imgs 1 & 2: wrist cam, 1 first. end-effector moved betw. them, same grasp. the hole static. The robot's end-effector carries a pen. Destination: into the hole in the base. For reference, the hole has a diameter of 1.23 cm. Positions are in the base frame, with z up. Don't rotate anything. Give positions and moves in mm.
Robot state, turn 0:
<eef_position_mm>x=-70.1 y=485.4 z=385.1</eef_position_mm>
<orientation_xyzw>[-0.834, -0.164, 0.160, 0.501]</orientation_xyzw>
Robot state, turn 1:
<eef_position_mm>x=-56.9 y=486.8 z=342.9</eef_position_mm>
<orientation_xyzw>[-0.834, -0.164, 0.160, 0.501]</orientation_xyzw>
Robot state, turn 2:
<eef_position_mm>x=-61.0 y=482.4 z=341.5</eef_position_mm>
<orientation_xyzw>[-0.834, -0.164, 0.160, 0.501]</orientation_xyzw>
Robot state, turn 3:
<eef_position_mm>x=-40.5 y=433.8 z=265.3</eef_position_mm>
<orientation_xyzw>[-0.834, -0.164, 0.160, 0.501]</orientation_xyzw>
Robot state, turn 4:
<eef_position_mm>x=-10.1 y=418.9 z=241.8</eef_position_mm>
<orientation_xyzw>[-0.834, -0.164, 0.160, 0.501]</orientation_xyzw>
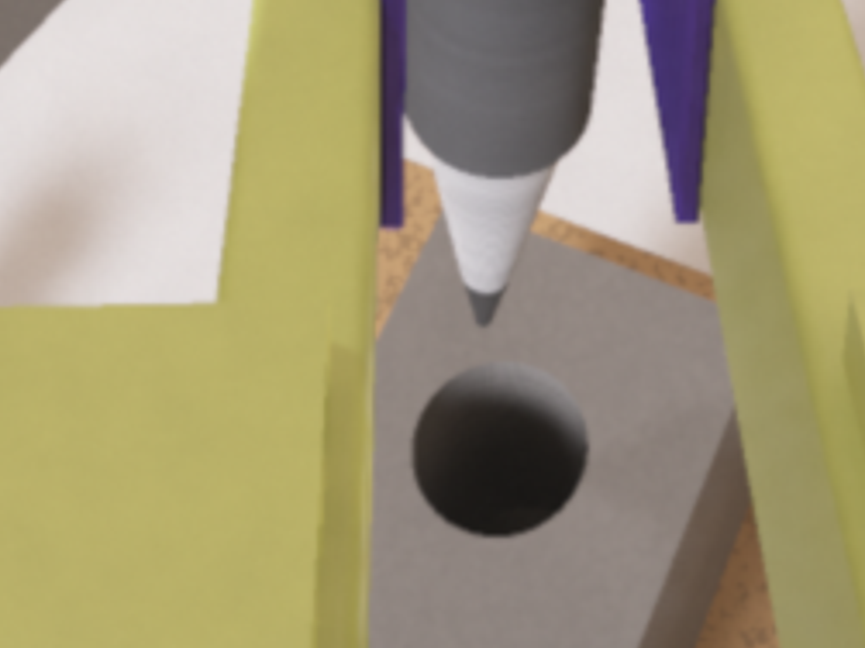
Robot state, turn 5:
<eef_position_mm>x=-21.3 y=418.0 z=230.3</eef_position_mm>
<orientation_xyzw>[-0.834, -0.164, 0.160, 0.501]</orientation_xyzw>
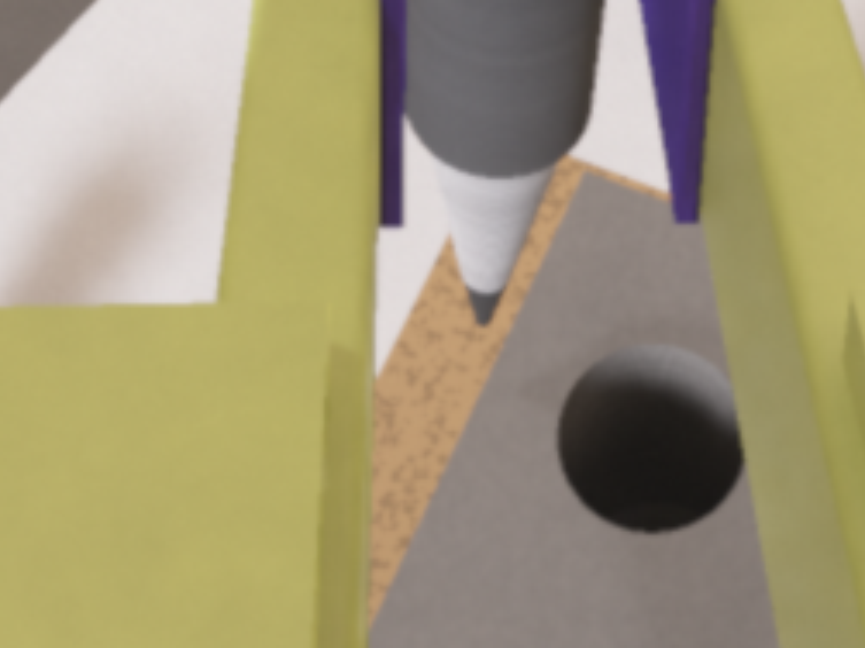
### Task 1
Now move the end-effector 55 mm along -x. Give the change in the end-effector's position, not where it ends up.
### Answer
x=-55.0 y=0.0 z=0.0

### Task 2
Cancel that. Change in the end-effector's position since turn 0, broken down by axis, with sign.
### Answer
x=48.8 y=-67.4 z=-154.8
